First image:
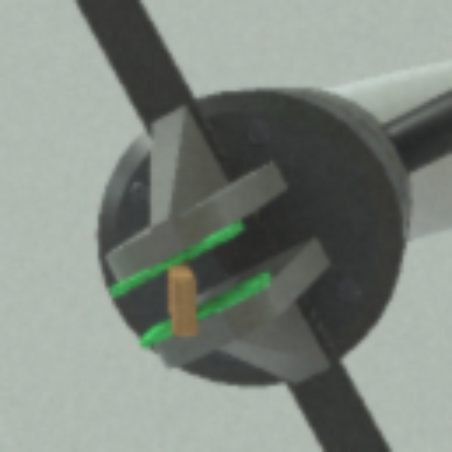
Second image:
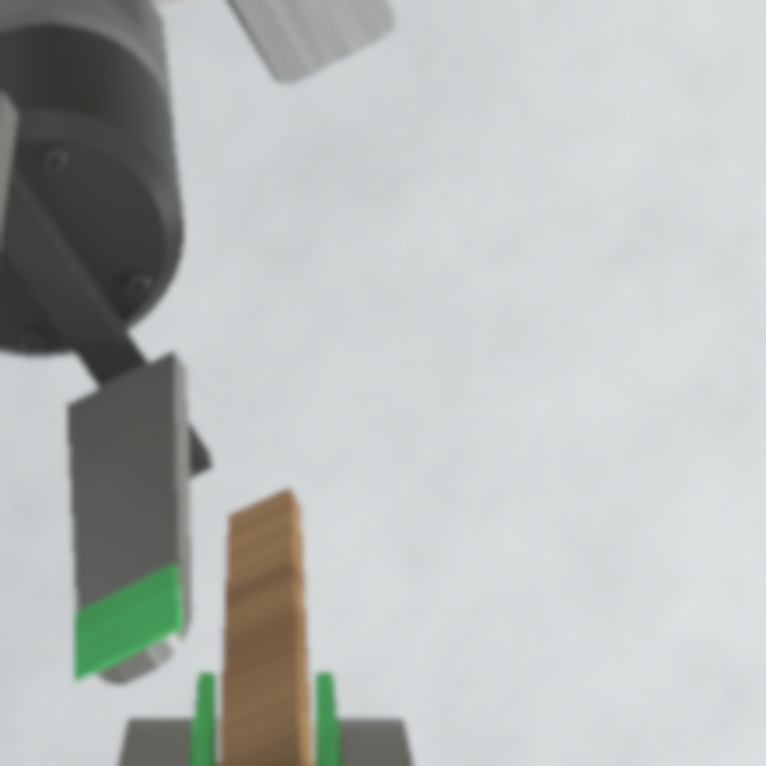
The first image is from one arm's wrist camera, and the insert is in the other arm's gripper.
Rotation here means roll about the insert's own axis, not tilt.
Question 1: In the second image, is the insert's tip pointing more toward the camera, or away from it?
away
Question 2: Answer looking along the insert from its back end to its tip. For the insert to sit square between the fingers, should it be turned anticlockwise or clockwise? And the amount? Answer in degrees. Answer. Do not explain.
clockwise, 26°
